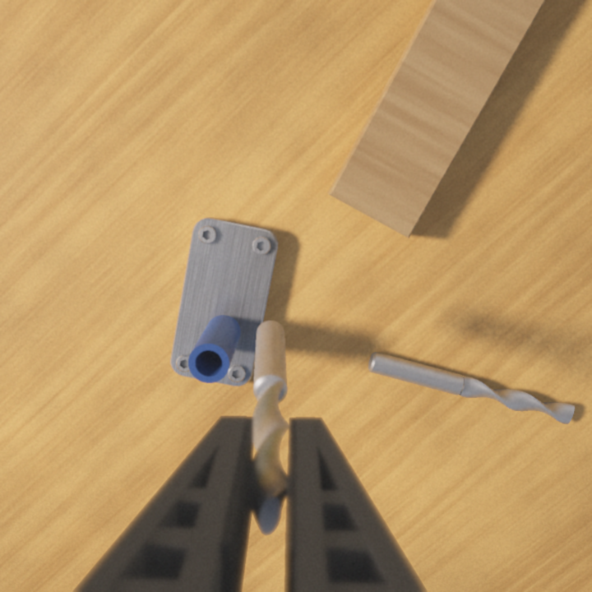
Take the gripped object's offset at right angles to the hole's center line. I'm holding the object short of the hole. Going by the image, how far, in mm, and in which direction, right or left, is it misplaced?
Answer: 13.9 mm, right

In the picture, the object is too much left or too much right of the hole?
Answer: Too much right

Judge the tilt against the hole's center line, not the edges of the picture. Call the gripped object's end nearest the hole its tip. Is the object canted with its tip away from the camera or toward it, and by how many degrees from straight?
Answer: Tip toward the camera, 7.2°

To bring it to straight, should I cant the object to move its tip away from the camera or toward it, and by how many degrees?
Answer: Tip away from the camera, 7.2°

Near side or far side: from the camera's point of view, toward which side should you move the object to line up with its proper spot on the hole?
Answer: Far side

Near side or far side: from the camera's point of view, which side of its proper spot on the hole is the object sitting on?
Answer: Near side

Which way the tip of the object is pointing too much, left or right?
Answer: It points too much to the left.

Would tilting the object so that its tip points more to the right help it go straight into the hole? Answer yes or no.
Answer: yes

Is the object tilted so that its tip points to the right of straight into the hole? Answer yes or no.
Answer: no
